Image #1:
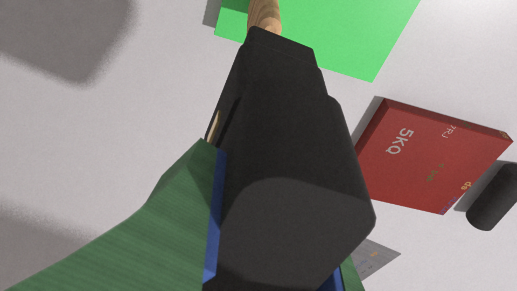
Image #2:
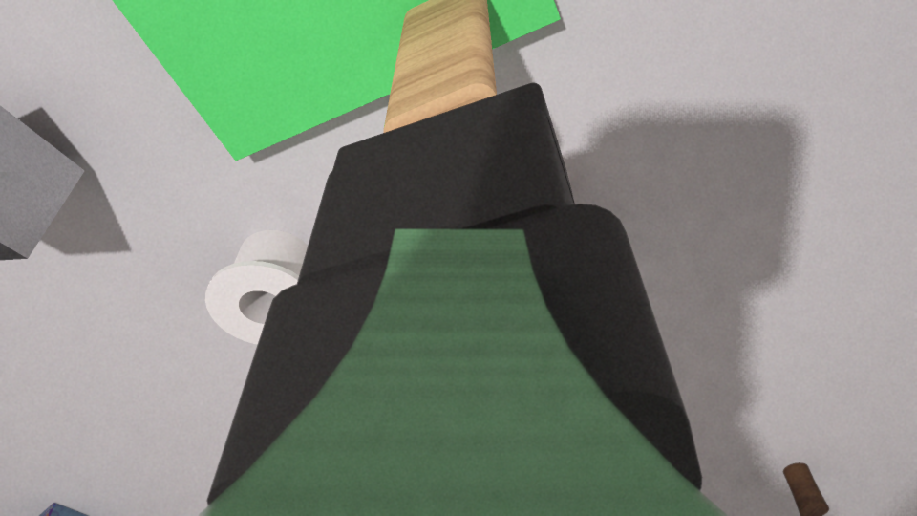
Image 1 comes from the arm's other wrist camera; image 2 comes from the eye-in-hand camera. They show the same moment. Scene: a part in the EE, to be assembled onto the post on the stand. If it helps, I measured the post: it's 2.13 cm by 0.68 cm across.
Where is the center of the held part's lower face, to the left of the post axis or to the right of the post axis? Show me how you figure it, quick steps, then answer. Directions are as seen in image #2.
Leading end at [453, 163], post at [439, 122]
Gap along the axis ≈ 15.8 mm
Pushed straight on, it lands at [454, 115]
Its miss has a component of 15.0 px right
Scale that way ≈ 5.82 px/mm
Offset = 15.0 / 5.82 = 2.6 mm
Answer: right
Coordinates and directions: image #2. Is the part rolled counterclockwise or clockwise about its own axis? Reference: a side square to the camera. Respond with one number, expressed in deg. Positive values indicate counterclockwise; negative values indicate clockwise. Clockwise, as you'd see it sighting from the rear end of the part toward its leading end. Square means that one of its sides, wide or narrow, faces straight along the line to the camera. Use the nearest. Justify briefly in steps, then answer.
Across its leading end, its midline runs from [359, 193] to [554, 131]
Square to the camera, that would run from [349, 162] to [557, 164]
So it's rolled about 21° counterclockwise
Answer: 21
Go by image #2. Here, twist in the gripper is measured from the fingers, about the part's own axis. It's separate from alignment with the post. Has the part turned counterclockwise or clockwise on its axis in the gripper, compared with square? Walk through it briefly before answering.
Across its leading end, its midline runs from [359, 193] to [554, 131]
Square in the fingers, that would run from [350, 163] to [557, 163]
So it's rolled about 20° counterclockwise
Answer: counterclockwise
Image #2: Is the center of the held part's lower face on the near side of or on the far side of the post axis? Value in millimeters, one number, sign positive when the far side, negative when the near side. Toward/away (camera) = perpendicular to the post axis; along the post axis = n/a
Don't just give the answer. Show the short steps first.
Image #2: leading end at [453, 163], post at [439, 122]
Image #1: leading end at [259, 89], post at [262, 53]
Let g be the gap along the axis, d the offset away from image #2's camera, and s the offset to the right in image #2
s ≈ 2.6 mm
In image #2 it looks 6.0 mm out along the axis: 0.46 g + 0.89 d - 0.02 s = 6.0
In image #1 it looks 9.2 mm out along the axis: 0.42 g - 0.65 d + 0.63 s = 9.2
Solving: g = 15.9 mm, d = -1.4 mm
Answer: -1.4
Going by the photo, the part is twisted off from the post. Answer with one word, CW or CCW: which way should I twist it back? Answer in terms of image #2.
CCW
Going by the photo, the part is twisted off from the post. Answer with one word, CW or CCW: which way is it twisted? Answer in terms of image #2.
CW
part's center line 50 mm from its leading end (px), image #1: [260, 246]
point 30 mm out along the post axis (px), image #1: [263, 109]
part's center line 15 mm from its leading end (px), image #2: [453, 221]
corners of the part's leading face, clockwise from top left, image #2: [334, 148], [538, 79], [569, 178], [382, 234]
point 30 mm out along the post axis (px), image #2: [434, 225]
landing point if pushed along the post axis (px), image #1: [259, 62]
